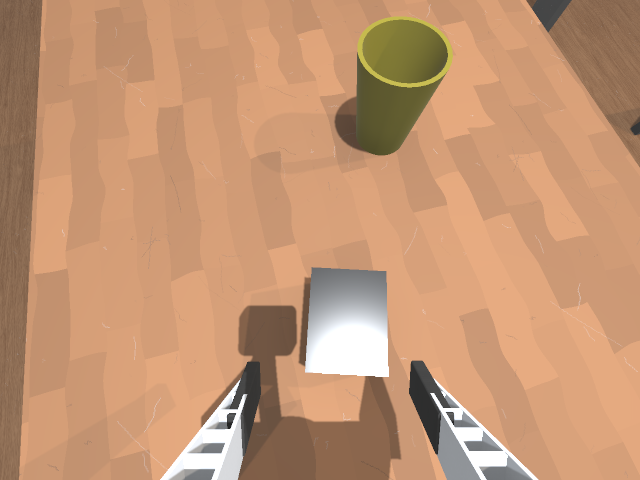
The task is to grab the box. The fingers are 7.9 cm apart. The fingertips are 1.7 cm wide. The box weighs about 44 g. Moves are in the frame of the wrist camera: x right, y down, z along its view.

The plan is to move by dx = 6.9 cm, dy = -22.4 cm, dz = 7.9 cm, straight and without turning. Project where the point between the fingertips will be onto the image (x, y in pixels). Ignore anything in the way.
(418, 47)

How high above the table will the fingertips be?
7.9 cm

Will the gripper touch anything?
Yes.
